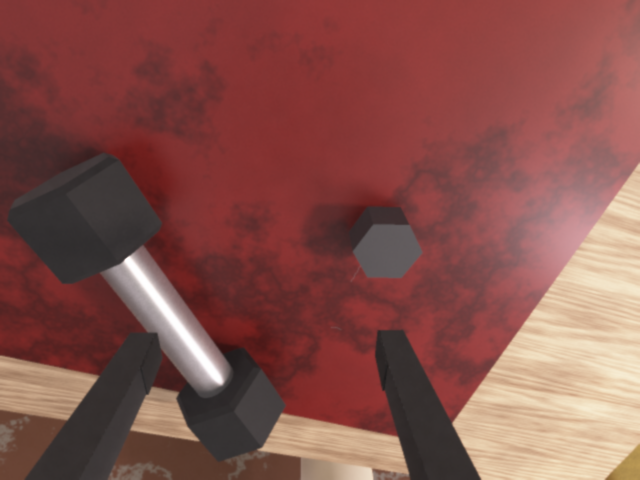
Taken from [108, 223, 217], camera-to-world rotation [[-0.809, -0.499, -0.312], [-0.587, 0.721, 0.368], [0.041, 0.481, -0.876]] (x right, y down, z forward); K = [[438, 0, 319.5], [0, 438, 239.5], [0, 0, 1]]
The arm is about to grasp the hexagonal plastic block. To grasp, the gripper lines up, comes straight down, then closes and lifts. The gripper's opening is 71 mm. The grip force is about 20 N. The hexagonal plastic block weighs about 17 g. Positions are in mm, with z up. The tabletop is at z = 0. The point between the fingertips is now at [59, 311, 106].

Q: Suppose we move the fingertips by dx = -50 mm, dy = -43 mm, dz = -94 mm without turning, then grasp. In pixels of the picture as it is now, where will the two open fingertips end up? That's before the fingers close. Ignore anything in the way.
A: [338, 206] and [473, 207]

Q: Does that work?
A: No

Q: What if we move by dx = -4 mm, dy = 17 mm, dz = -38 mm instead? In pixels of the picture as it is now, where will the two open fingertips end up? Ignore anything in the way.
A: [175, 310] and [343, 309]

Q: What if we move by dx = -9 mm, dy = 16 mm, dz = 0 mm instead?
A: [163, 386] and [366, 383]

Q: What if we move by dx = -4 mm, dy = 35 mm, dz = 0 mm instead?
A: [126, 411] and [323, 407]

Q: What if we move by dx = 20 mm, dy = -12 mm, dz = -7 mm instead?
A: [124, 278] and [347, 277]

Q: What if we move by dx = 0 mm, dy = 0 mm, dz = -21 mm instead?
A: [175, 306] and [367, 304]

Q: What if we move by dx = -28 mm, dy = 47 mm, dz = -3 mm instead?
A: [173, 446] and [354, 442]

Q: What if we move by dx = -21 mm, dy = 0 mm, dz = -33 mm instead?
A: [230, 312] and [403, 310]

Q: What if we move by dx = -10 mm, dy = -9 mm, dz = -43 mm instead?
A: [220, 269] and [391, 269]
